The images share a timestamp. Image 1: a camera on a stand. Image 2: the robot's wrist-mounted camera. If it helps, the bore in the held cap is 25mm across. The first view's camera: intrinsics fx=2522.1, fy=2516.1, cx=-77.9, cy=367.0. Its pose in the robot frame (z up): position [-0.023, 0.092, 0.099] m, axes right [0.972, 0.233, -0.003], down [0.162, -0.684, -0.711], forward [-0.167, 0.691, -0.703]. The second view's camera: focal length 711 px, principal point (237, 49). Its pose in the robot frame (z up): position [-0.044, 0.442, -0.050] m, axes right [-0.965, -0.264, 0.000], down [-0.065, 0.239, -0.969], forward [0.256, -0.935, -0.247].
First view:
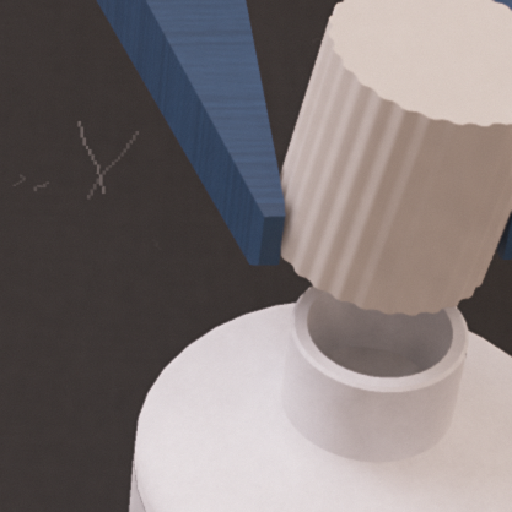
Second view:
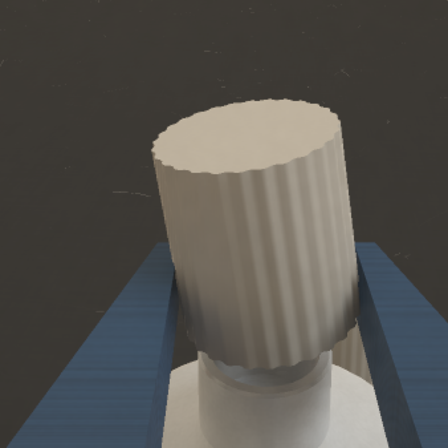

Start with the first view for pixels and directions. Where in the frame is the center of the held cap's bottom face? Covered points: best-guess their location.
(377, 238)
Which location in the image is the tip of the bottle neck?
(379, 326)
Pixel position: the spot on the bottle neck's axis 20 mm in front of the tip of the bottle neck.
(399, 212)
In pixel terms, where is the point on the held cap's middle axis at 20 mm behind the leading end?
(420, 119)
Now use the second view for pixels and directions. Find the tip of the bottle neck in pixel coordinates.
(264, 347)
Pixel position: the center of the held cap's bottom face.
(272, 307)
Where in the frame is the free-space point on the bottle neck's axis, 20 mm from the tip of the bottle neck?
(266, 243)
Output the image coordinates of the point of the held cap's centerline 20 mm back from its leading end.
(255, 196)
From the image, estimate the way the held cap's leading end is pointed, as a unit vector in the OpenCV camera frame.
[0.14, 0.96, 0.25]
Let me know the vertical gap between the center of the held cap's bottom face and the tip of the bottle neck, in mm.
11.2 mm
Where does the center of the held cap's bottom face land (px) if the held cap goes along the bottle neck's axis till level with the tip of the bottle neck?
(271, 367)
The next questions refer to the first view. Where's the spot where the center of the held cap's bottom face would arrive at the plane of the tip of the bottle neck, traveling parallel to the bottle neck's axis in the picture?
(367, 301)
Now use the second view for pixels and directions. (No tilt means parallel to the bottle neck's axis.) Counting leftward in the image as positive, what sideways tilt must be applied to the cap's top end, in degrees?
-8°
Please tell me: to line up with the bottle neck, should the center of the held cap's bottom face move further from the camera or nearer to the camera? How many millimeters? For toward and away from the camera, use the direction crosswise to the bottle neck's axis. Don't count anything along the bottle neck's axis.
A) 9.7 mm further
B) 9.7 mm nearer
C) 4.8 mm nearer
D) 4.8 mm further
D
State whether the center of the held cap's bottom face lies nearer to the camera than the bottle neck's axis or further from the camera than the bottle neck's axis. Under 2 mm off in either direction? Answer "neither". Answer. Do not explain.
Nearer
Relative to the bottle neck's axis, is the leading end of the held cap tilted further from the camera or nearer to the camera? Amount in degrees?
Further, 1°
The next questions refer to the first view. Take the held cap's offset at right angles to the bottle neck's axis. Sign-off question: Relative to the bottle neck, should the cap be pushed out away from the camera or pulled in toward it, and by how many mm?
In toward the camera, 4.5 mm
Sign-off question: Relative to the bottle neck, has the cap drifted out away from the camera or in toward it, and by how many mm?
Out away from the camera, 4.5 mm
